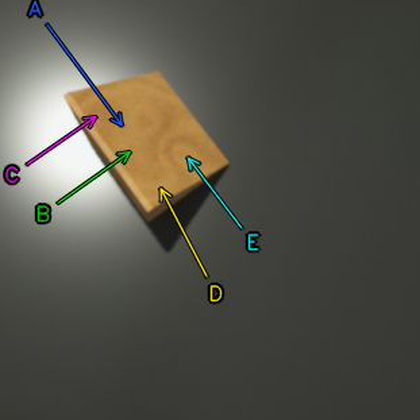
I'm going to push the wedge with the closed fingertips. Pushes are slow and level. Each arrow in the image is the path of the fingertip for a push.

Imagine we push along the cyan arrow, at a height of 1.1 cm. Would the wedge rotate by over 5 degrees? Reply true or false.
true
